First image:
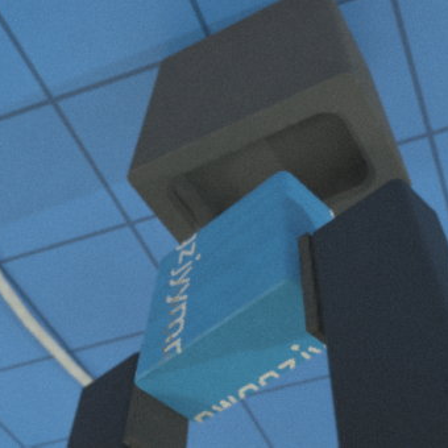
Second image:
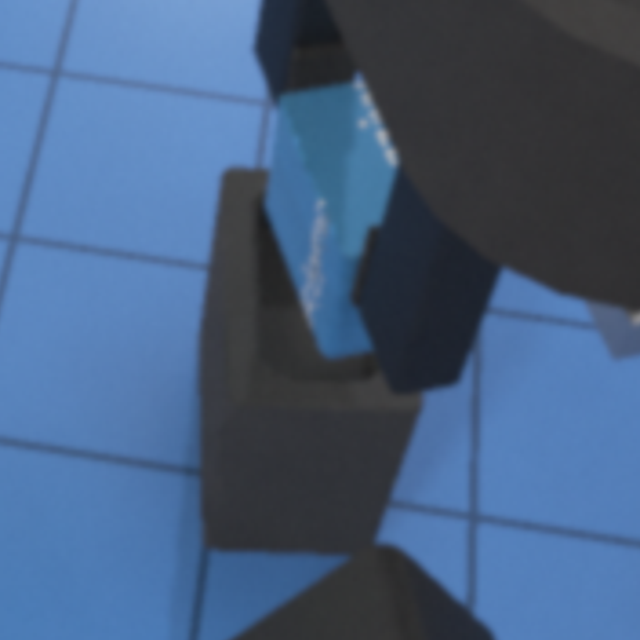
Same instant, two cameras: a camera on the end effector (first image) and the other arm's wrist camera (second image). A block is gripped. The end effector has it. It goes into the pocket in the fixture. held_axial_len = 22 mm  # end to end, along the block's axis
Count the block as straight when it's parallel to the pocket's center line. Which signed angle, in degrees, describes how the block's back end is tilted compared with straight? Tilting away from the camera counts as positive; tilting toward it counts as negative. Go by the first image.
-1.6°
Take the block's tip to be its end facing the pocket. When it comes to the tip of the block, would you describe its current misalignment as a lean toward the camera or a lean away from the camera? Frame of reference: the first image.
Away
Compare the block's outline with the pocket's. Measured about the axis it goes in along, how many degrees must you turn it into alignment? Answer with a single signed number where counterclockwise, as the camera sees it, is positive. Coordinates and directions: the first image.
-14.6 degrees
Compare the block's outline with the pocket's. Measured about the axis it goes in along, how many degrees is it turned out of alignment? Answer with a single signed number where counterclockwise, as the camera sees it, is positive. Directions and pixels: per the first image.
+14.6 degrees
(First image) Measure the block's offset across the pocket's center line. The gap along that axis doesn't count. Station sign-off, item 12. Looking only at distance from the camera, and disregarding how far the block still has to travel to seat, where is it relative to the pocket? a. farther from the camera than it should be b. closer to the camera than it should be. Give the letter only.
a
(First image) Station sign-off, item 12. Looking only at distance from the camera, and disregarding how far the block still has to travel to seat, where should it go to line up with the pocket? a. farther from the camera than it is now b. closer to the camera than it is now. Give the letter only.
b
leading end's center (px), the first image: (244, 239)
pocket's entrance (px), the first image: (270, 183)
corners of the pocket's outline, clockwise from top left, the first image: (164, 185), (336, 108), (376, 182), (214, 249)
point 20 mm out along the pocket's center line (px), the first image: (274, 273)
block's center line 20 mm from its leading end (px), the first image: (240, 346)
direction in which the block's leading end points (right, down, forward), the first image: [0.00, -0.47, 0.88]
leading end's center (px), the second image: (335, 269)
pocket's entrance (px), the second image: (317, 280)
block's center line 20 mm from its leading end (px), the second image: (353, 174)
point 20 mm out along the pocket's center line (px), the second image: (338, 190)
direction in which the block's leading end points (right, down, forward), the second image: [-0.01, 0.62, 0.78]
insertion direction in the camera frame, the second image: [-0.04, 0.62, 0.78]
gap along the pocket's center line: 9.7 mm
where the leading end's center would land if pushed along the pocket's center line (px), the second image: (325, 311)
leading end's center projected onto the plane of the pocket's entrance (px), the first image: (245, 198)
